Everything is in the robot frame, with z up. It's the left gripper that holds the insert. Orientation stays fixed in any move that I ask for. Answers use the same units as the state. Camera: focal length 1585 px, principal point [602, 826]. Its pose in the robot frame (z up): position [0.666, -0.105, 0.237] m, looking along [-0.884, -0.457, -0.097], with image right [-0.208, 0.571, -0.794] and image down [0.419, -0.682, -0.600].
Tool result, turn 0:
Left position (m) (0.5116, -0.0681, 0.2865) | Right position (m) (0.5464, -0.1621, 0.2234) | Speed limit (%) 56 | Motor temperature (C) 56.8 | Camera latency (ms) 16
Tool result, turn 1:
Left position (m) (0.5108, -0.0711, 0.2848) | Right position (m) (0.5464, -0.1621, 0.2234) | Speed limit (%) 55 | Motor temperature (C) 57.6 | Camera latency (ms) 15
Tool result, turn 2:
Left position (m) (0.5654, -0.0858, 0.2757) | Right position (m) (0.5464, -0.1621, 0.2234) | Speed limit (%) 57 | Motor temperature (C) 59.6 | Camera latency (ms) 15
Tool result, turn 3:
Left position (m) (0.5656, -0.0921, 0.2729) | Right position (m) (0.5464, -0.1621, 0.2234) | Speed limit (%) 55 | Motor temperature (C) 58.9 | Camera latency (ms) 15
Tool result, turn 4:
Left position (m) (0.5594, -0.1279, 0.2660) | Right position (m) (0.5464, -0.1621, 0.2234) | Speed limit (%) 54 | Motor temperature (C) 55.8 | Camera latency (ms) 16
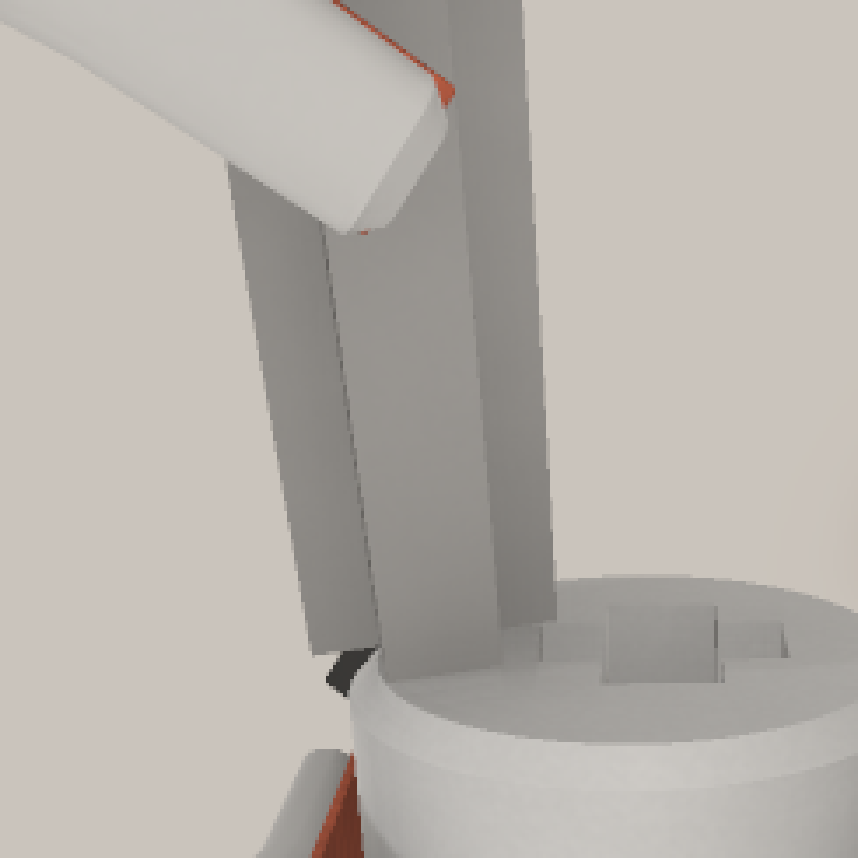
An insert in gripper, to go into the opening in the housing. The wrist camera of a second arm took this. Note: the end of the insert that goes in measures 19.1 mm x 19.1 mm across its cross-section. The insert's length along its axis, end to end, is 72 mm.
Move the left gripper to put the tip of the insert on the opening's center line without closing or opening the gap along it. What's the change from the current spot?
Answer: (-0.0029, 0.0109, -0.0145)
